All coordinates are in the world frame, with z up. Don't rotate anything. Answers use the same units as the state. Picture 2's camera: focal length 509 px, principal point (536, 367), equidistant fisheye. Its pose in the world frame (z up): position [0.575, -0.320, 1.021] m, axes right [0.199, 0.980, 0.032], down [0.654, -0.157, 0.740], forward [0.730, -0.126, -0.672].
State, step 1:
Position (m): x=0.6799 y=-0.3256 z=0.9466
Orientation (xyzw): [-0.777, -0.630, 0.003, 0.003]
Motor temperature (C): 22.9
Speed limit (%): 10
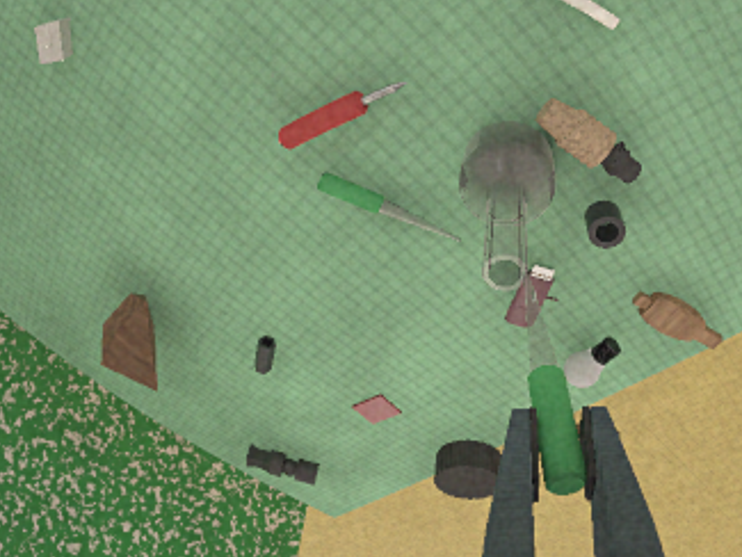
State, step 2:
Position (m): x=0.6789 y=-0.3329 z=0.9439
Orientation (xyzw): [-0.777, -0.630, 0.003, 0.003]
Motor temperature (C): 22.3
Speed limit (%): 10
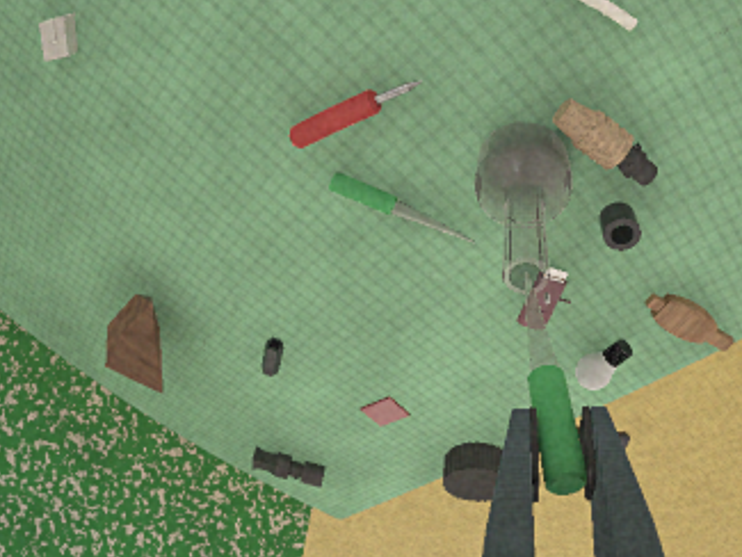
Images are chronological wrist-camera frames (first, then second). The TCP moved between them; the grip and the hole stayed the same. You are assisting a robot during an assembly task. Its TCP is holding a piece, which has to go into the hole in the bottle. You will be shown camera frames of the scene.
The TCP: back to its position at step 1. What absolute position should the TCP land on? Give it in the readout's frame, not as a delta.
x=0.6799 y=-0.3256 z=0.9466
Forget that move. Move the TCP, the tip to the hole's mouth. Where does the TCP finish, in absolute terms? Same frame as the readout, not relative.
x=0.6806 y=-0.3333 z=0.9434
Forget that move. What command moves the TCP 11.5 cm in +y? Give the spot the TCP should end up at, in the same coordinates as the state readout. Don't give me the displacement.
x=0.6789 y=-0.2179 z=0.9439
